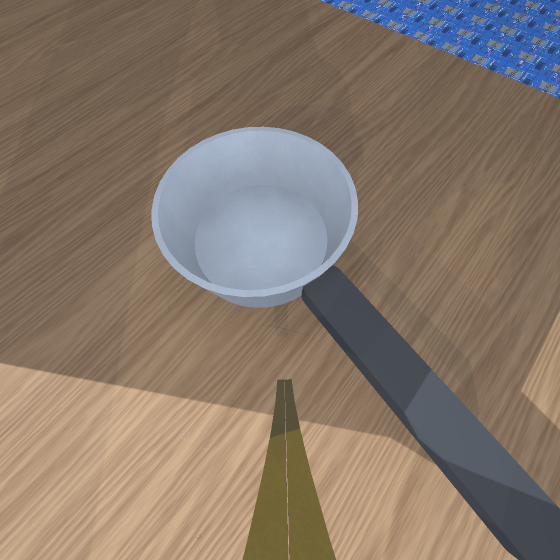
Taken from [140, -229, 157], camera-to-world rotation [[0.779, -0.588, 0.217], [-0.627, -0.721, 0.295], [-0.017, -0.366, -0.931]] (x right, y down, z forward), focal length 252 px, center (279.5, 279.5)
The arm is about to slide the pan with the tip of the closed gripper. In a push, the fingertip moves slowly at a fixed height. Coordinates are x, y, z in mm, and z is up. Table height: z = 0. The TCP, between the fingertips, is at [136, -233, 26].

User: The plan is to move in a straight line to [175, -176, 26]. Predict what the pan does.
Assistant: It slides along with almost no turn.
